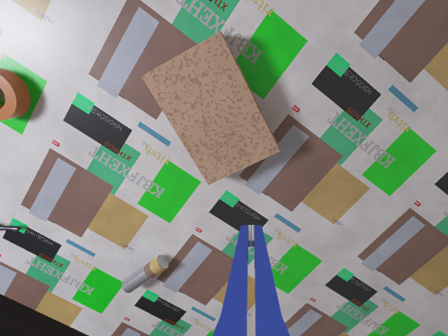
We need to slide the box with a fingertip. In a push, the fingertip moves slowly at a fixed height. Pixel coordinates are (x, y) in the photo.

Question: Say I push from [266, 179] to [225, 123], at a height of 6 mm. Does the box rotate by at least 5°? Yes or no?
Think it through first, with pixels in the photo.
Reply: In the photo, it goes mostly up.
The center of mass is at [215, 112].
The push's line passes through the center of mass.
Pushing up, through the center of mass, slides it with almost no turn.
Answer: No
